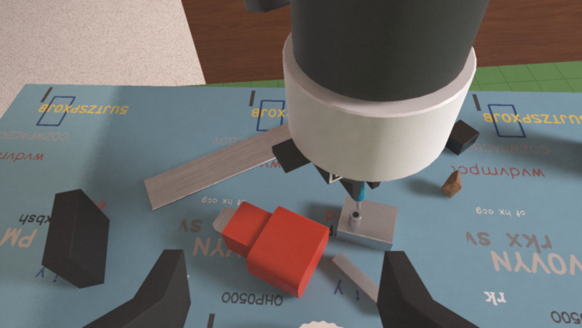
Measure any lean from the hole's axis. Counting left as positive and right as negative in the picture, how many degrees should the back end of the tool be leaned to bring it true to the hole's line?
-8°
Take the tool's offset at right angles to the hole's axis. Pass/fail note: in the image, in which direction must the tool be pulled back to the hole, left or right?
Left
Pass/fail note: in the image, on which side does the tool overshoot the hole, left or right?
Right
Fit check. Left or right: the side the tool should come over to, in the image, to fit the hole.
Left
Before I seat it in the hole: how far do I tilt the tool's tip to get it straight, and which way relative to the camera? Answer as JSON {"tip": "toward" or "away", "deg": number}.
{"tip": "away", "deg": 6}
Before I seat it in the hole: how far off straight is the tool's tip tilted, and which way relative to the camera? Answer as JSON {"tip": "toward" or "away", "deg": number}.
{"tip": "toward", "deg": 6}
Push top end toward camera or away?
toward
